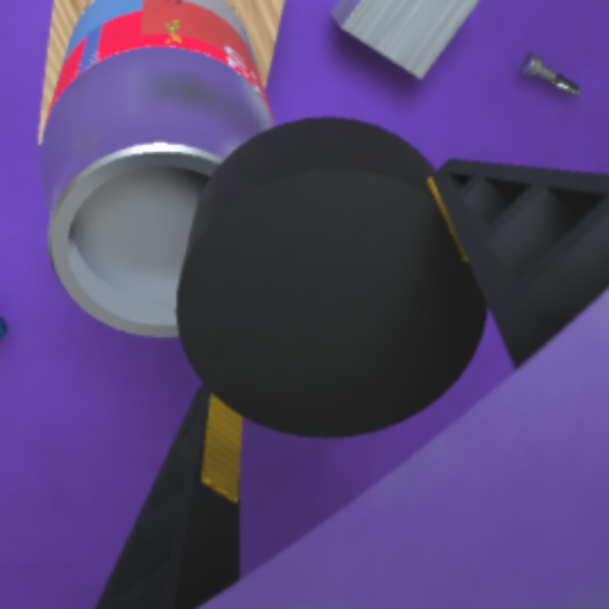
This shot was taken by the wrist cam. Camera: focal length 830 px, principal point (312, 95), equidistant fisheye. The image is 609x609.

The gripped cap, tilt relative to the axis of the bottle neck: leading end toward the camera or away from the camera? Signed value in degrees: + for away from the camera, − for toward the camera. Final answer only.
8
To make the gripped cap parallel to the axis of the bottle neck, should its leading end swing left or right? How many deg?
7° left
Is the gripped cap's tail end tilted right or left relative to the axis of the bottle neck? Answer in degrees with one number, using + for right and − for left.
-7
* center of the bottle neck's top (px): (162, 250)
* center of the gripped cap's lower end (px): (324, 243)
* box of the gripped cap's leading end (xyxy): [191, 116, 454, 354]
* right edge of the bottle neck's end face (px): (272, 231)
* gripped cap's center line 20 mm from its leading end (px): (330, 287)
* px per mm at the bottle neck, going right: 4.4
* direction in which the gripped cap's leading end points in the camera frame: [-0.04, -0.27, 0.96]
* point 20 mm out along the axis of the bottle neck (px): (164, 303)
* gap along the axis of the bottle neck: 9.3 mm
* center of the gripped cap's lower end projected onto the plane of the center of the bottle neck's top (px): (317, 221)
